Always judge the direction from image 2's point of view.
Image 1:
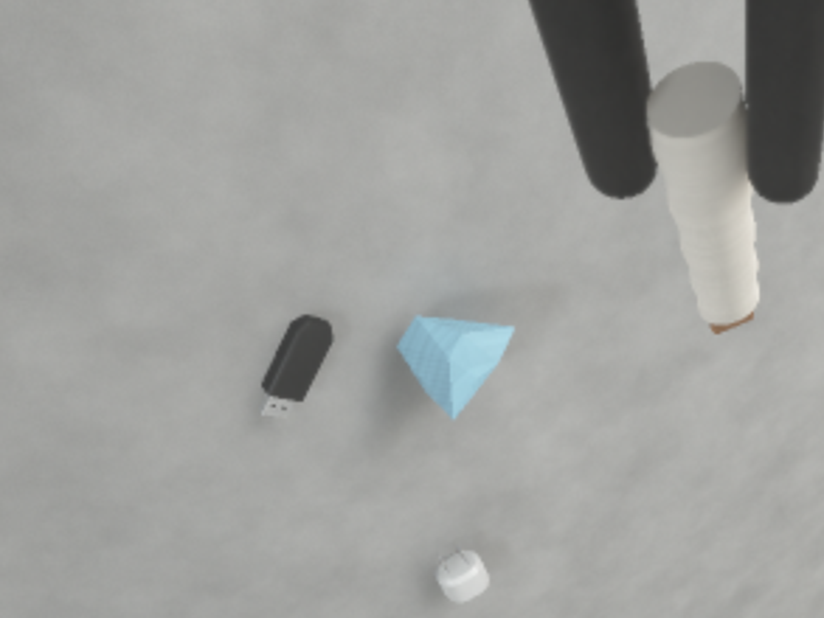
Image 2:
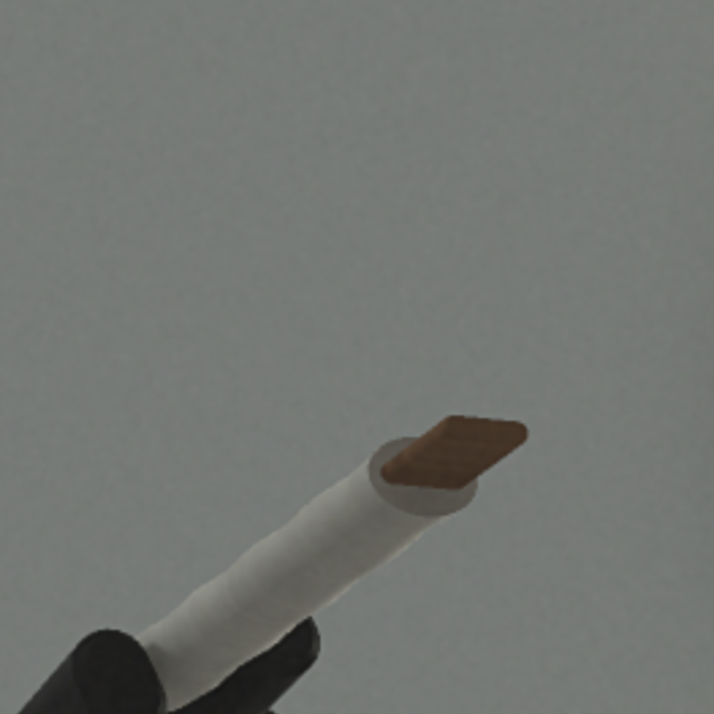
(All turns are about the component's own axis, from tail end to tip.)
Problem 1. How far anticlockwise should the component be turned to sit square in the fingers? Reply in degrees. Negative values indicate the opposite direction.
24
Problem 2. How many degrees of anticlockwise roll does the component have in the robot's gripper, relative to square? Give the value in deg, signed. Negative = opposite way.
-24
